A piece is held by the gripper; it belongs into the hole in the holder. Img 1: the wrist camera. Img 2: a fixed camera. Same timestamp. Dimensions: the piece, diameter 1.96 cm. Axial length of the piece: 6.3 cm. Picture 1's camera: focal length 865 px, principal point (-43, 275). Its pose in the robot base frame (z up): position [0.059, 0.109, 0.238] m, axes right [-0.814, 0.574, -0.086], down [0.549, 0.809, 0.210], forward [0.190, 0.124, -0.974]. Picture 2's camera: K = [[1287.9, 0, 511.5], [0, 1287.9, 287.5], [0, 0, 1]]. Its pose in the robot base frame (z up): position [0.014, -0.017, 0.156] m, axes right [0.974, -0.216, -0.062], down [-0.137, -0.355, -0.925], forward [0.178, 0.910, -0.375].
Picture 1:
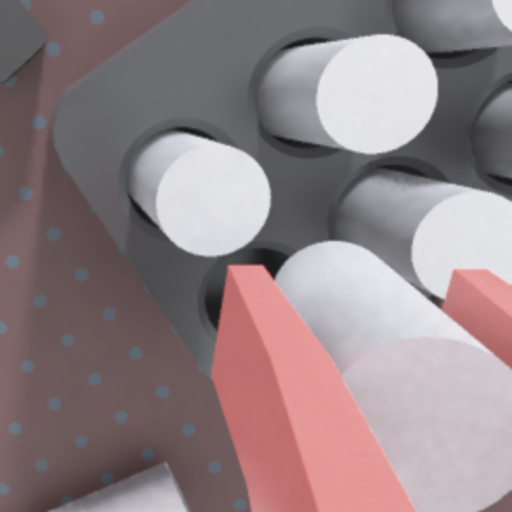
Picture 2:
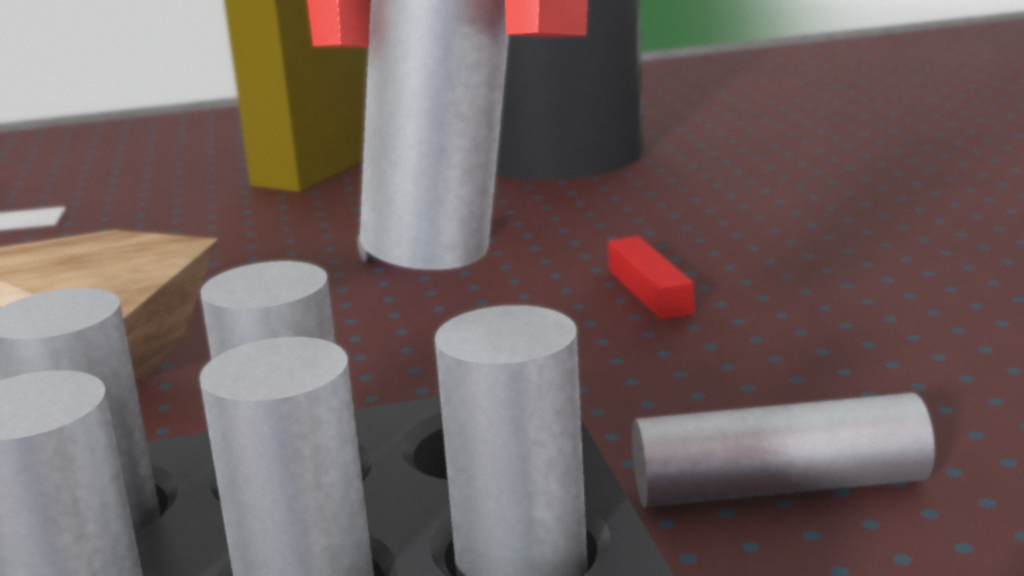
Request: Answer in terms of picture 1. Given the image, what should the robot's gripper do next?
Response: Swing the piece's rear end 10.2° right, pivoting on its tip. Move the piece 1.3 mm left and 10.4 mm down in the image. Then guide it straight in.
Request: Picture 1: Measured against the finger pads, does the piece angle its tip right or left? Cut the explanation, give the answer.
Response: right
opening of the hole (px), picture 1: (260, 301)
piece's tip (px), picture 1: (332, 298)
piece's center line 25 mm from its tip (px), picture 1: (358, 335)
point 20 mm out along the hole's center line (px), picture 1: (286, 325)
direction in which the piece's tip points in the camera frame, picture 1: [0.26, -0.19, 0.95]
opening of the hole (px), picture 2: (478, 440)
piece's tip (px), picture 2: (424, 240)
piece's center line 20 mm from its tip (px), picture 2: (433, 116)
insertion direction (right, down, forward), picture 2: [0.06, 0.92, 0.38]
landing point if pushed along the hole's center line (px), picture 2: (445, 469)
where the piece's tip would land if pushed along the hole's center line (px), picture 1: (269, 254)
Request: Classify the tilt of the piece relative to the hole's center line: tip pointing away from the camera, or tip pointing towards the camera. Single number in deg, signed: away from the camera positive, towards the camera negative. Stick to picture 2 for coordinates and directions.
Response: 5.6
